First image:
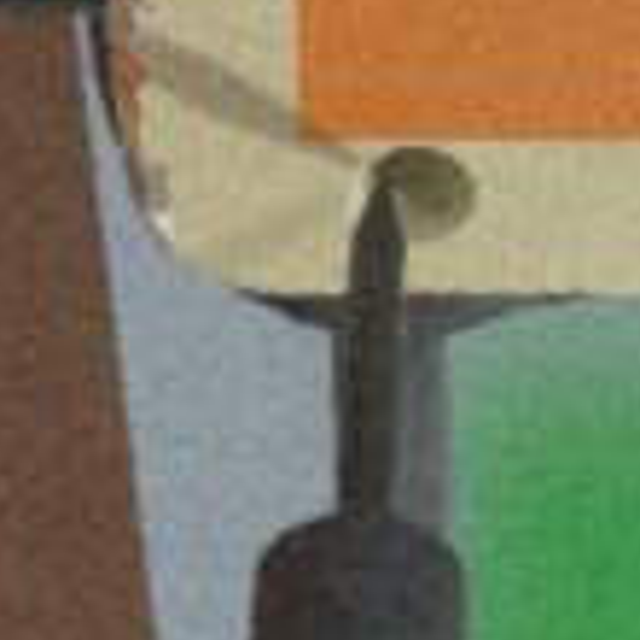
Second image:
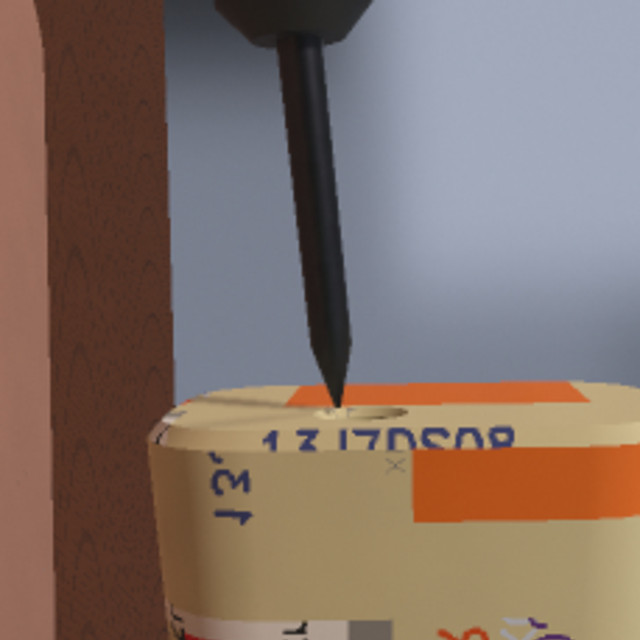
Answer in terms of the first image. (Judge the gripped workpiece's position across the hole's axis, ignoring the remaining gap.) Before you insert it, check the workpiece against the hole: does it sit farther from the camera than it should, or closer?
Closer

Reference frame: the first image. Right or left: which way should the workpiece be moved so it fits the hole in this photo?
right

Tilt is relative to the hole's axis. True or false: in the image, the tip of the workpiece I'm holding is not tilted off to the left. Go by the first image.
True

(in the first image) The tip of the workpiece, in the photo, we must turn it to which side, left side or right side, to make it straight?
left
